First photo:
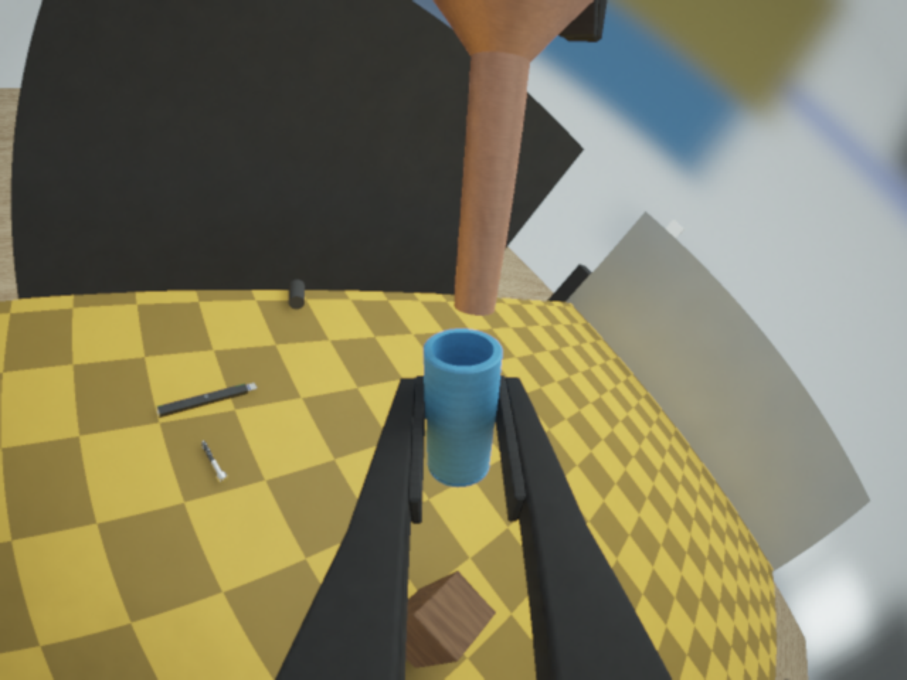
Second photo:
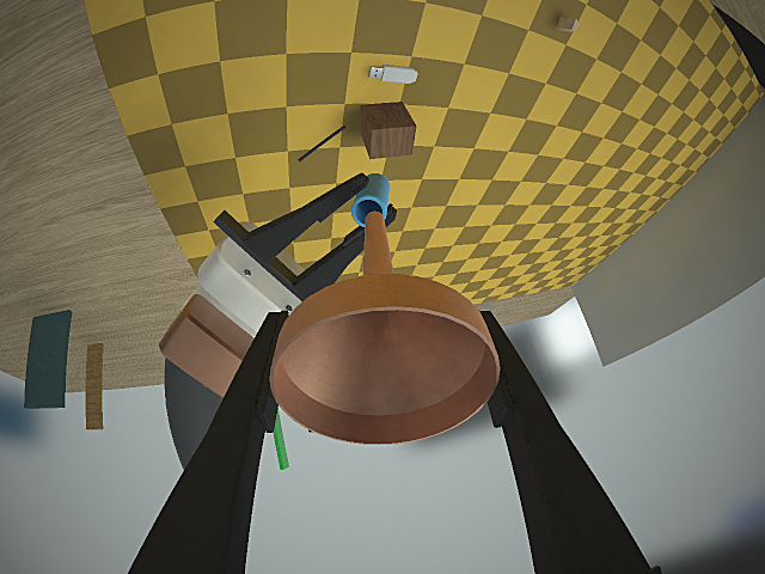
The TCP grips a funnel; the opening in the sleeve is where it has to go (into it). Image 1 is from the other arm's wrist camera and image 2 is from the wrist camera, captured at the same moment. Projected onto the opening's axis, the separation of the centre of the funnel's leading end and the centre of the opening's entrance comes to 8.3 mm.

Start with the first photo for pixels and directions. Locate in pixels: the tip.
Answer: (474, 307)
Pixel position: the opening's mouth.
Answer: (462, 347)
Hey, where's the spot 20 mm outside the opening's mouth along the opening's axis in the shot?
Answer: (465, 258)
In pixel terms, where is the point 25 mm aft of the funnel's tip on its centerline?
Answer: (488, 185)
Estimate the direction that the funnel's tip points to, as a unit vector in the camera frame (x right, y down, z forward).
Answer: [-0.08, 0.87, 0.49]
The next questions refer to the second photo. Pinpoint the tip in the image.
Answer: (374, 219)
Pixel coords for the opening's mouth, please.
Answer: (368, 212)
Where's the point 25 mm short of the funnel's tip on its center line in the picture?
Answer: (376, 247)
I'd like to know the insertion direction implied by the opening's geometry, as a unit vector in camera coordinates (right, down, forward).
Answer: [0.10, -0.62, 0.78]
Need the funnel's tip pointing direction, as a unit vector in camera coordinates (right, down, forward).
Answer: [-0.02, -0.63, 0.78]
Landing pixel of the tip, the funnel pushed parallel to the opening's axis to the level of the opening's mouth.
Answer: (376, 212)
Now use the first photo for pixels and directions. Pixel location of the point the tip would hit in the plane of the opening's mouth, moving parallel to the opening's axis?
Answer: (472, 341)
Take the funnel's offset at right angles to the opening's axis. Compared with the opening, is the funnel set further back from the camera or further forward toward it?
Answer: Further back
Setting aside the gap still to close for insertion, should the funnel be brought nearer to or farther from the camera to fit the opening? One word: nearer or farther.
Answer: nearer
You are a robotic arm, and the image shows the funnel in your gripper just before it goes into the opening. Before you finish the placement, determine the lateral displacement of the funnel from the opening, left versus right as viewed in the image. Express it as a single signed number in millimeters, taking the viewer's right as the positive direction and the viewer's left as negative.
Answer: +2 mm
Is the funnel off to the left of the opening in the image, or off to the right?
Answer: It's off to the right.
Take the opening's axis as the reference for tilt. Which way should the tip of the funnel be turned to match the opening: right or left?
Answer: Right
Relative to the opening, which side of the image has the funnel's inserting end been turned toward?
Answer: Left
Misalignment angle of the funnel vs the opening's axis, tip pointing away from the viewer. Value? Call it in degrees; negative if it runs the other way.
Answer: -5.1
